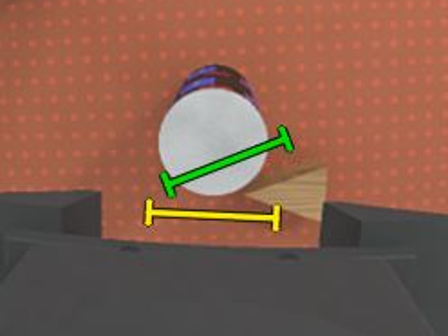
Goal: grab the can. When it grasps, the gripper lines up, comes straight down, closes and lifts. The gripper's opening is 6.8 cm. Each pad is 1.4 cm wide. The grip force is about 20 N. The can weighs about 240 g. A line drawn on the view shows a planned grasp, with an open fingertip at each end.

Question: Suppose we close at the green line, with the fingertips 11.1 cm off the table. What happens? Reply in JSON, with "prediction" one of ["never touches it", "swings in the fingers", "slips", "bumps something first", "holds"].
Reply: {"prediction": "holds"}
